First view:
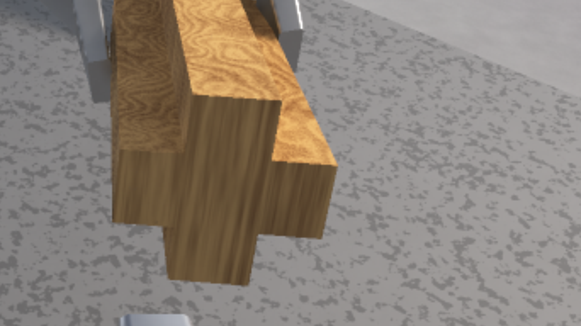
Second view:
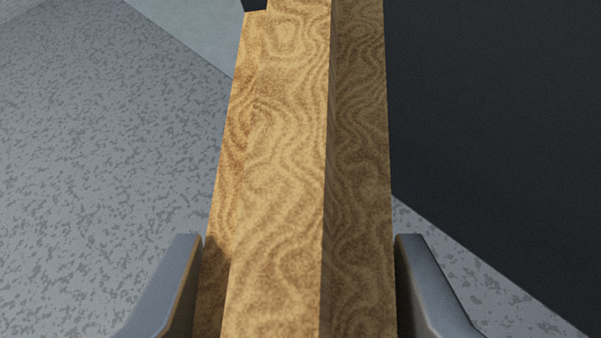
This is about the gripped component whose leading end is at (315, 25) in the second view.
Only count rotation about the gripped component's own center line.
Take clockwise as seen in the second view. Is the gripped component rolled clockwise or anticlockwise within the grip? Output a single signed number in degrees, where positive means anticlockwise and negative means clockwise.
12
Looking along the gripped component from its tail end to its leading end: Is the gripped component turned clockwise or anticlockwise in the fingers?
Anticlockwise
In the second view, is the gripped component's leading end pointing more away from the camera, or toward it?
Away
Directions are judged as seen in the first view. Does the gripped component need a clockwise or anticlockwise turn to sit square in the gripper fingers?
Anticlockwise
